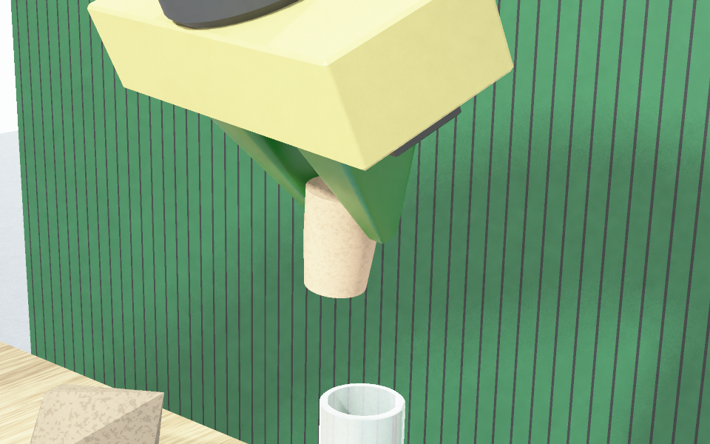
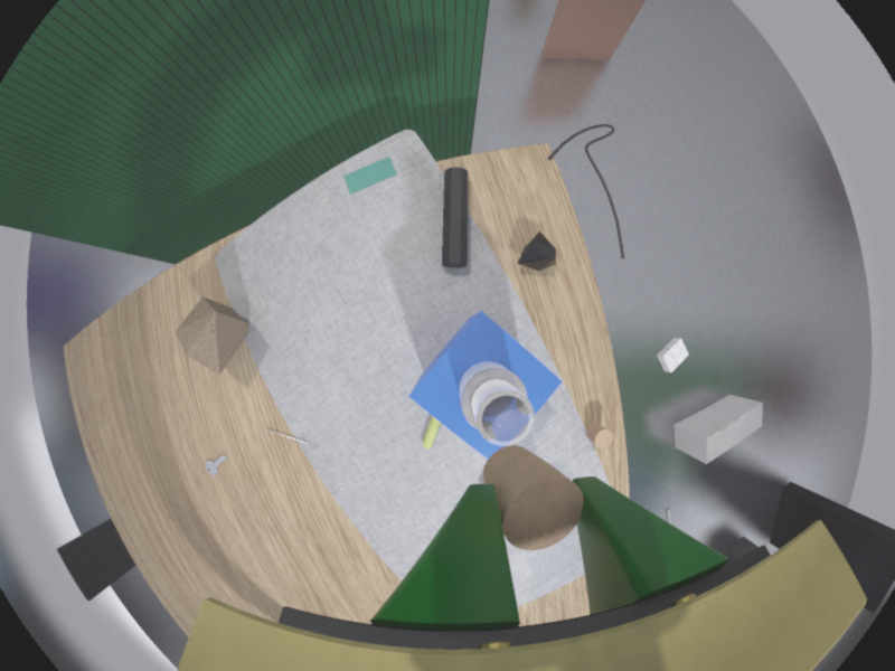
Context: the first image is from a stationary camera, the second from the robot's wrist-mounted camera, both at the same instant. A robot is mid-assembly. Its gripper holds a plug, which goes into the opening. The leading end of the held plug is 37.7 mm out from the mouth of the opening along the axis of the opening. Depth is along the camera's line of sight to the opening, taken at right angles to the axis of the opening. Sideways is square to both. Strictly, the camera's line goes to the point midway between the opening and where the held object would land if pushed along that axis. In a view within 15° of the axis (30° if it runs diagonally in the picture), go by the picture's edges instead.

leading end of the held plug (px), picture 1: (335, 284)
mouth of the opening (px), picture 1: (362, 400)
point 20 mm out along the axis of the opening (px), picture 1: (364, 339)
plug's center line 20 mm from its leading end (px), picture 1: (341, 222)
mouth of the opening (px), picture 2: (505, 418)
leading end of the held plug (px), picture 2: (509, 470)
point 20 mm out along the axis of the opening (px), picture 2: (514, 432)
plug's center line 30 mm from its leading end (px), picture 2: (544, 515)
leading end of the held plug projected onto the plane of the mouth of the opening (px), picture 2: (494, 435)
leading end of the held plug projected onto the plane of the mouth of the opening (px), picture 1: (333, 400)

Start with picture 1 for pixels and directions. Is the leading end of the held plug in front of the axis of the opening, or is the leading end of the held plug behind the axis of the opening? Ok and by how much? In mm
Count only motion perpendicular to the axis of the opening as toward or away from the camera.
in front, 0.7 mm

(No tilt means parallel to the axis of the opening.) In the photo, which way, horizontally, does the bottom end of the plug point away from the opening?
Left

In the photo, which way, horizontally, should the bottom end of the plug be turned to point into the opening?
Right

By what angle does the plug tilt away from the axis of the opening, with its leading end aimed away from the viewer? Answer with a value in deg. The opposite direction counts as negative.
6.2

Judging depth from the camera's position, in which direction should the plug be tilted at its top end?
Away from the camera's position

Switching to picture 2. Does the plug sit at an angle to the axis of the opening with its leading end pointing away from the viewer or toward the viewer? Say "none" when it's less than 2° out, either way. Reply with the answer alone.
toward

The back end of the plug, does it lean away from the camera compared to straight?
Yes
